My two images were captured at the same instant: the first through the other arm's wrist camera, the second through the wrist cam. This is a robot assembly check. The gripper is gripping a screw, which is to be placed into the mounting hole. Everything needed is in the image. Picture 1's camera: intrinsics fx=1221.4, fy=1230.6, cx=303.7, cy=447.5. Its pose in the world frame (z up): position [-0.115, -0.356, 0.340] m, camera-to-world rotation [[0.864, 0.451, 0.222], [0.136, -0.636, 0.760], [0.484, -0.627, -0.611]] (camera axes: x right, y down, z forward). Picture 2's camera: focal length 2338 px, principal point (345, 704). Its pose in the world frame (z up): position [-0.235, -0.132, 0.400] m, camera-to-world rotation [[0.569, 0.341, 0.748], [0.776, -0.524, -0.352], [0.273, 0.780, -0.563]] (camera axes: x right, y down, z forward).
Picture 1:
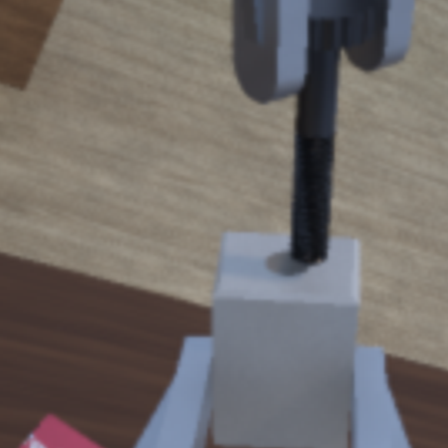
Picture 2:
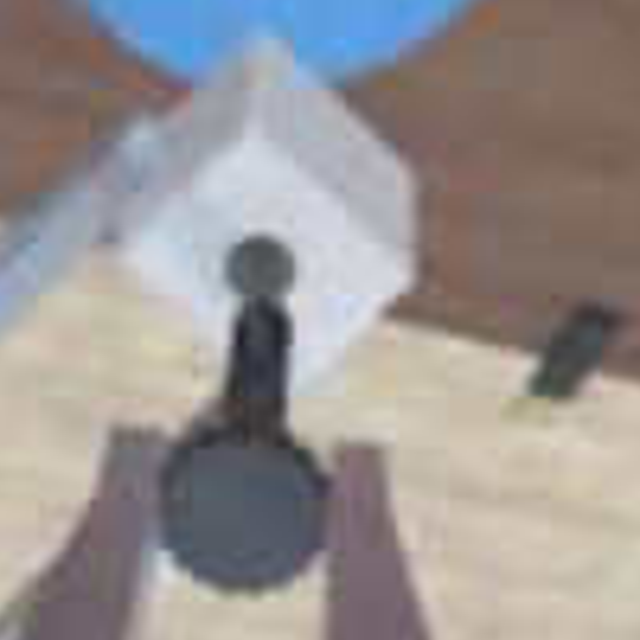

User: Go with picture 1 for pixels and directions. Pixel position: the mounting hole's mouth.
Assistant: (287, 263)

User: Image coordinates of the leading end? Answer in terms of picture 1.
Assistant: (308, 256)

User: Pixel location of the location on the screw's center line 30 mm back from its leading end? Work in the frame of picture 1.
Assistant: (318, 63)

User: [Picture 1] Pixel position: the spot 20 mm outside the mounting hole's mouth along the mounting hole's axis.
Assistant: (292, 143)

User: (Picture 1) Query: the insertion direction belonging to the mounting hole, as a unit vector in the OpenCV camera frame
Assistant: [-0.04, 0.76, 0.65]

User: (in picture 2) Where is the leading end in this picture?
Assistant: (263, 325)

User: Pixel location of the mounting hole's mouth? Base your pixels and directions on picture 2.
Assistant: (260, 269)

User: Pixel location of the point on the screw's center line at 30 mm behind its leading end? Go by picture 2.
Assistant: (247, 470)

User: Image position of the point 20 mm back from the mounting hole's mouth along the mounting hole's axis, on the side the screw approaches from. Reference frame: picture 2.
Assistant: (250, 358)

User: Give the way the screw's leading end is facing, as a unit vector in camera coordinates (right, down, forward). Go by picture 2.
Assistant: [0.01, -0.54, 0.84]

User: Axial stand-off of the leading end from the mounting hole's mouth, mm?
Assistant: 3 mm

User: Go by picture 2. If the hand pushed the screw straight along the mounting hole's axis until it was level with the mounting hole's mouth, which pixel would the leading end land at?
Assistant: (264, 311)

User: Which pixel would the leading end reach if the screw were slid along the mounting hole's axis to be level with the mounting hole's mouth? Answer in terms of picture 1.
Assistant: (307, 274)

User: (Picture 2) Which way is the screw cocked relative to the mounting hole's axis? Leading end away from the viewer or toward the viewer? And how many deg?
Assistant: 0°

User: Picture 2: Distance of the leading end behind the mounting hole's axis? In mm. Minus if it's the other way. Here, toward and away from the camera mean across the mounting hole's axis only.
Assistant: 4

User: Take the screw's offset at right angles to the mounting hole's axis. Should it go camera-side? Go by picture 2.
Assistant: Yes.

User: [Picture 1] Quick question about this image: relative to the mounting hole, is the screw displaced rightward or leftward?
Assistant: It's displaced rightward.

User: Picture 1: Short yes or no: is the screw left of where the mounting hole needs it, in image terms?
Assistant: No

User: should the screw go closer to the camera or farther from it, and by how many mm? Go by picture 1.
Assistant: farther from the camera, 3 mm
